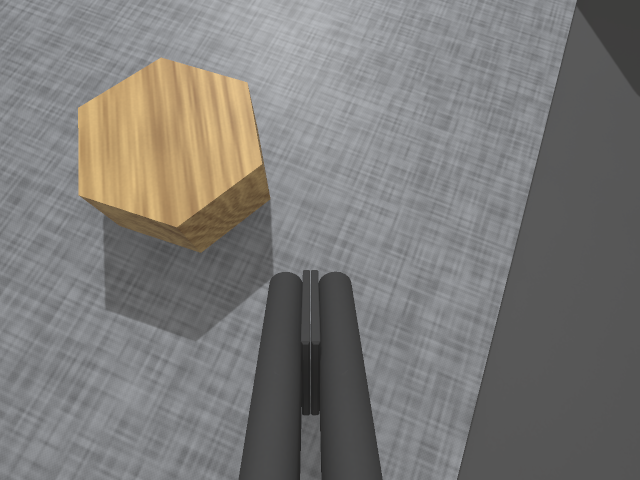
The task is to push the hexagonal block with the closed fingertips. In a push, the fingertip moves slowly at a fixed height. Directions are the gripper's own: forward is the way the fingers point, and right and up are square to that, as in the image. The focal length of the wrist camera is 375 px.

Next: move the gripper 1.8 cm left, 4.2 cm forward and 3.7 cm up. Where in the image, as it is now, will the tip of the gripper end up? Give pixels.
(251, 122)

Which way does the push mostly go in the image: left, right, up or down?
up

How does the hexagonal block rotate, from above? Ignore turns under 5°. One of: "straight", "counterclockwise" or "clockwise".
counterclockwise
